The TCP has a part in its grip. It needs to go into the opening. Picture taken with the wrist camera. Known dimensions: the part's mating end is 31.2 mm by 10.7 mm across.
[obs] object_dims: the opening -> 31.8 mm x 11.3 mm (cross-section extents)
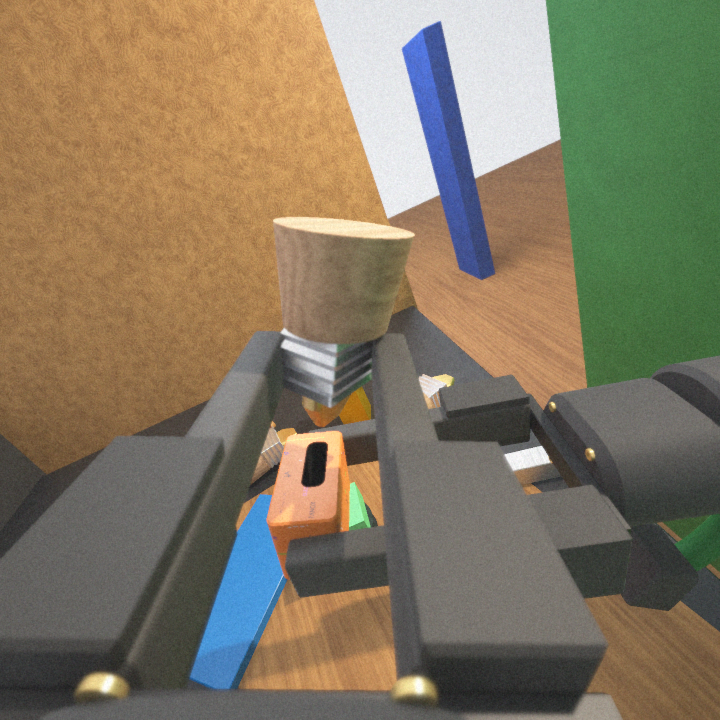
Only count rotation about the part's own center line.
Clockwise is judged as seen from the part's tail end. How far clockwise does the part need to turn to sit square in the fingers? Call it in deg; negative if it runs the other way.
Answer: -31

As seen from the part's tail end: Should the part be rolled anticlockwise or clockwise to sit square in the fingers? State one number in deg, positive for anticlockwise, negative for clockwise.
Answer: 31
